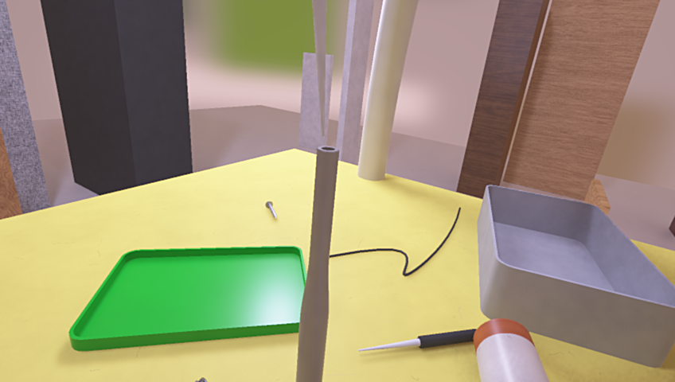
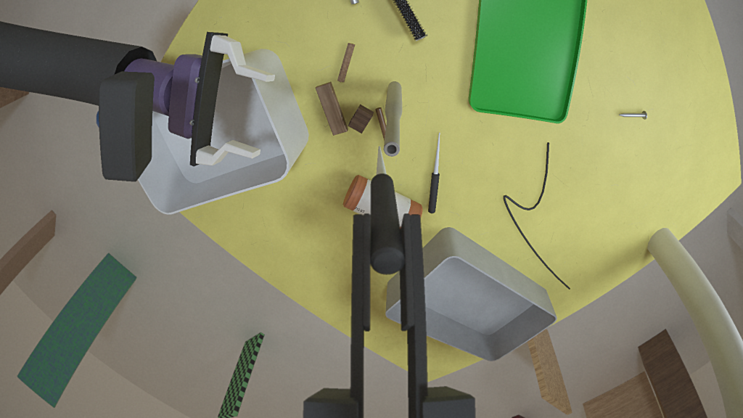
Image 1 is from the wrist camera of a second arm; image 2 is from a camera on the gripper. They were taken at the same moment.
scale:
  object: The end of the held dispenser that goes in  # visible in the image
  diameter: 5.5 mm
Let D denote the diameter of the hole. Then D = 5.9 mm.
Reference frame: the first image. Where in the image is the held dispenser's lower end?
(323, 136)
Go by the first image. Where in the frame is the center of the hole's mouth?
(328, 148)
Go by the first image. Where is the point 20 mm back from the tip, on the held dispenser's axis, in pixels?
(321, 83)
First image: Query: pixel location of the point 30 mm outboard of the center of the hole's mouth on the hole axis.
(334, 75)
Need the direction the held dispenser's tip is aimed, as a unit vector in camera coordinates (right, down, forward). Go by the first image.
[0.00, 0.95, 0.30]
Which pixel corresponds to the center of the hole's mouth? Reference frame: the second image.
(391, 149)
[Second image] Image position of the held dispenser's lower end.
(379, 147)
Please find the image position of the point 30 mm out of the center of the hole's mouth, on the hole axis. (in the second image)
(390, 171)
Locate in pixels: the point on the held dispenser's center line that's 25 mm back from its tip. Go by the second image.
(380, 161)
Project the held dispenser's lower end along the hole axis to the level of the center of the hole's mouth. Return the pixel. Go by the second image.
(379, 142)
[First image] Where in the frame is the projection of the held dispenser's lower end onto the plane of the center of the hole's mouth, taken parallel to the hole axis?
(321, 152)
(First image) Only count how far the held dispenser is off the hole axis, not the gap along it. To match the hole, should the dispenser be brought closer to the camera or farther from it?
Farther
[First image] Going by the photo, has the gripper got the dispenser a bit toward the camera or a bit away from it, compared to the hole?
A bit toward the camera, 7.8 mm.
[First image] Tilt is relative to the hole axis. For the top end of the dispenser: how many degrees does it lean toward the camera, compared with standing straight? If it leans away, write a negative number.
-3°
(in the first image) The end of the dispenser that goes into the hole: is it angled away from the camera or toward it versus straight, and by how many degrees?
Toward the camera, 3°
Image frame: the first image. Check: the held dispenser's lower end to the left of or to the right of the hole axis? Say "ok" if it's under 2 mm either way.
left
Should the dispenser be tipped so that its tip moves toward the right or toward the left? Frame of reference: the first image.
Its tip should move toward the left.
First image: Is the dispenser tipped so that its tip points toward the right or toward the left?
Its tip points toward the right.
